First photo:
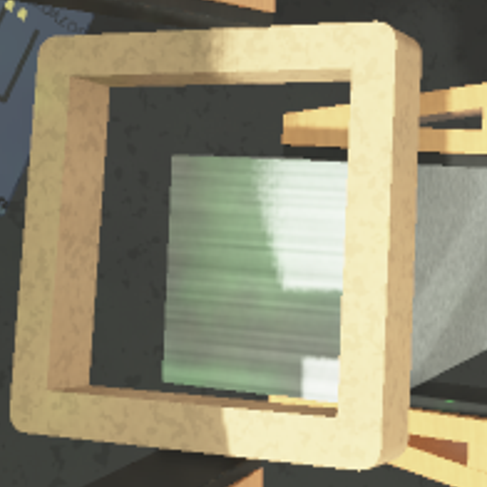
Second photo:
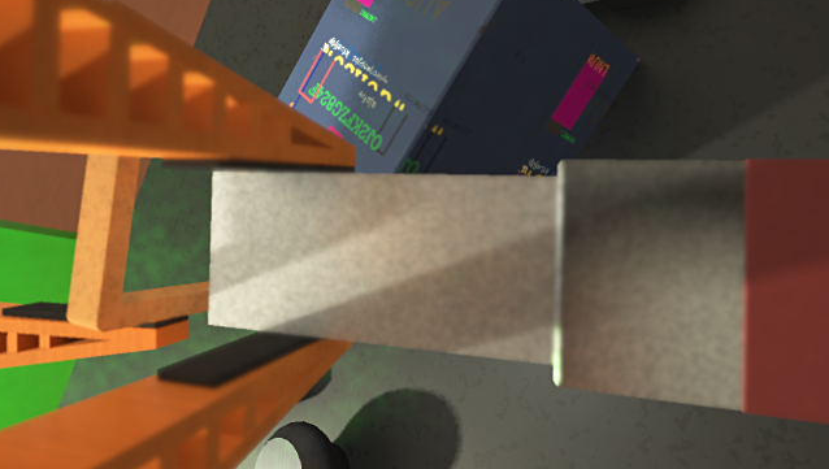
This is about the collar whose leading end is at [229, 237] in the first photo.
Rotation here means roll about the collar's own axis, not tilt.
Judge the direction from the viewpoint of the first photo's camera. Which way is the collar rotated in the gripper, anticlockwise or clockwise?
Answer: Anticlockwise
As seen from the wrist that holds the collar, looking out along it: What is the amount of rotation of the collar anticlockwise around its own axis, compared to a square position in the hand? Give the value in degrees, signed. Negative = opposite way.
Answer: 2
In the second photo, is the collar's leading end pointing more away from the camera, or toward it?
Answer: Toward
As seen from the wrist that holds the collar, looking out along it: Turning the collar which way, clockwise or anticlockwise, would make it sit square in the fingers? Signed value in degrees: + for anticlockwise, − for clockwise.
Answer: -2
